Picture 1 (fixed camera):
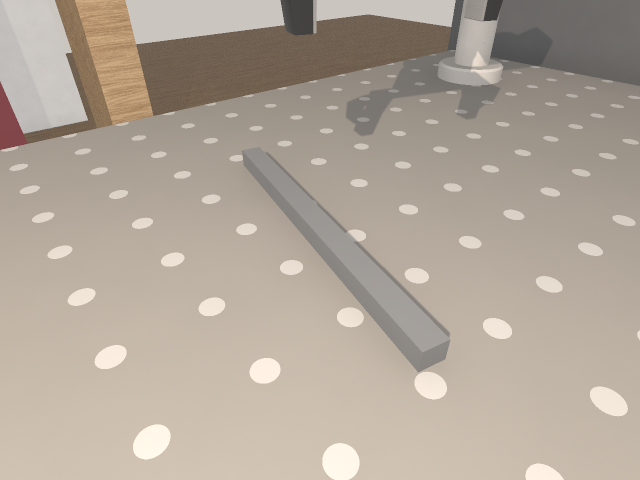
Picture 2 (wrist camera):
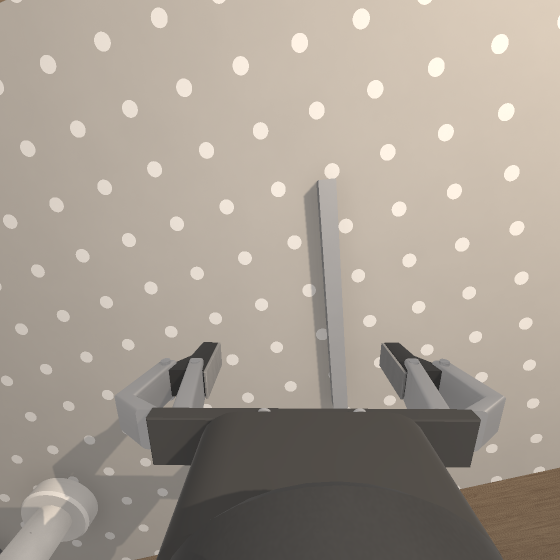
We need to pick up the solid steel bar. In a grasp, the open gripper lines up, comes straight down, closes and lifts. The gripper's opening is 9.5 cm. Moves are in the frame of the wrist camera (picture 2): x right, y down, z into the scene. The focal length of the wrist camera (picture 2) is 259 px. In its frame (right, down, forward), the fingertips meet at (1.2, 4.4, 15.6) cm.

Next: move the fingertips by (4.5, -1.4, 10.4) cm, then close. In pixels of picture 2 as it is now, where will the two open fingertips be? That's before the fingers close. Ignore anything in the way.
(290, 310) and (385, 310)

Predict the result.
The fingers miss it, and close on air.
